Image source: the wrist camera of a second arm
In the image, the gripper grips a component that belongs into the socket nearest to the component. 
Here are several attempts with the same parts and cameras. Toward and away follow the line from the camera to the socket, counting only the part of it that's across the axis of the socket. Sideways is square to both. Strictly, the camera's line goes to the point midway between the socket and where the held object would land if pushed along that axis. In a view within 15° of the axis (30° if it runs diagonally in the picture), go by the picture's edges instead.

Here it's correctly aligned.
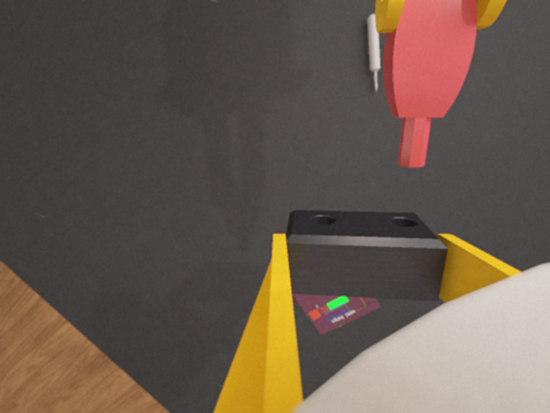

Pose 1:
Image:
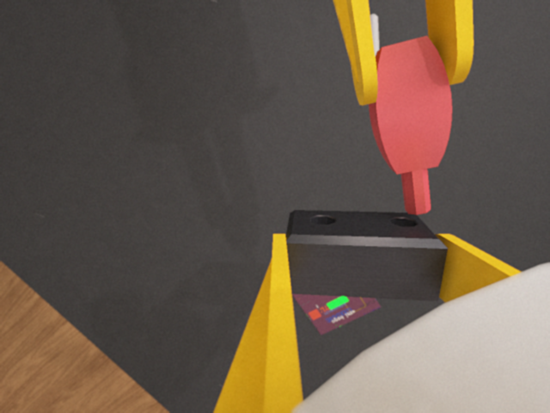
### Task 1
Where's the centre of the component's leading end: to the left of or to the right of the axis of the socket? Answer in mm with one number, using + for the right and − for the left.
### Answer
+4.7

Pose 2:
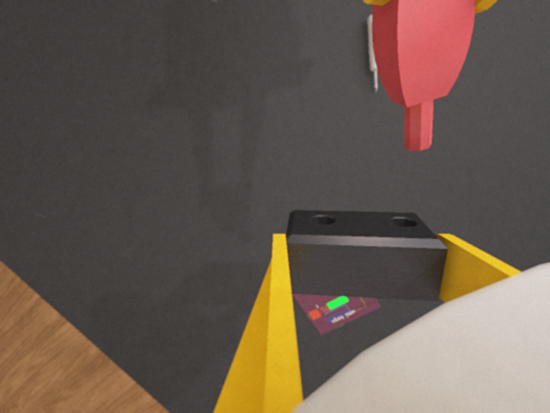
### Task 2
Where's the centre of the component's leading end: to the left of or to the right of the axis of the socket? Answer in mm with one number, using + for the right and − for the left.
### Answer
+1.5

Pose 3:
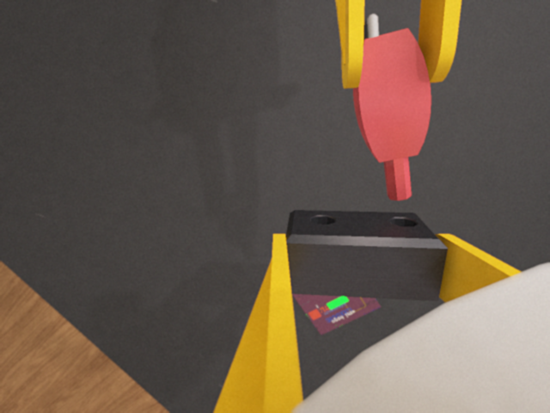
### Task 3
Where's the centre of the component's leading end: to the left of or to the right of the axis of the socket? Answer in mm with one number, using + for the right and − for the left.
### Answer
-2.8
